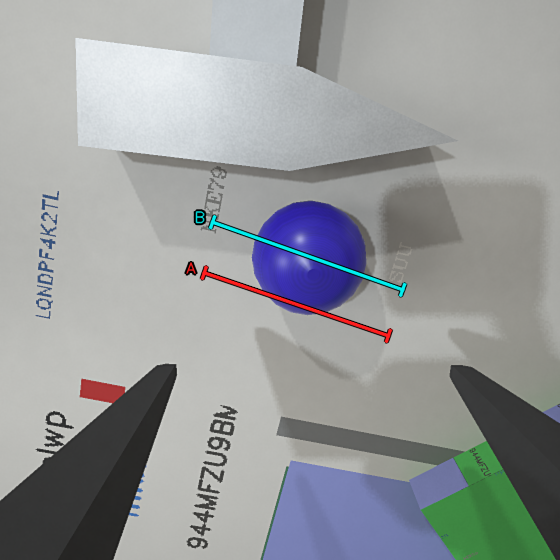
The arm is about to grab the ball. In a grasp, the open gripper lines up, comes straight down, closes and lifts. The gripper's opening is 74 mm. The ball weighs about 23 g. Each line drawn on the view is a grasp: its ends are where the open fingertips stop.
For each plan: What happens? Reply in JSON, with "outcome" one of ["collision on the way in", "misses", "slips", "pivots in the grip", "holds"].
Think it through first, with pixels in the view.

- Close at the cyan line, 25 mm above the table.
Open fingertips: (212, 222) and (402, 289)
Way in: clear.
The fingers overlap it by 17 mm from their tips.
Width at the pads: 40 mm
Once gripped, the pads press on it about 10° from head-on.
Weight: about 23 g
Center of mass: (308, 258), 1 mm horizontally from the middle of where it's gripped
The pads can hold that.
Answer: {"outcome": "holds"}
